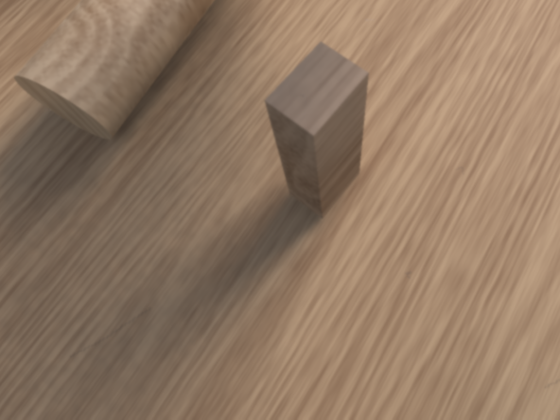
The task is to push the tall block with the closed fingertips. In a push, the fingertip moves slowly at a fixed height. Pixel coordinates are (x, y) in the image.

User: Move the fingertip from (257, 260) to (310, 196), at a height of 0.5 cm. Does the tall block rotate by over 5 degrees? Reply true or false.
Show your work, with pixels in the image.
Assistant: In the image, it goes mostly up.
The center of mass is at (321, 144). Projected to the push's height, it's at (324, 179).
The push's line passes through the center of mass.
Pushing up, through the center of mass, slides it with almost no turn.
Answer: false
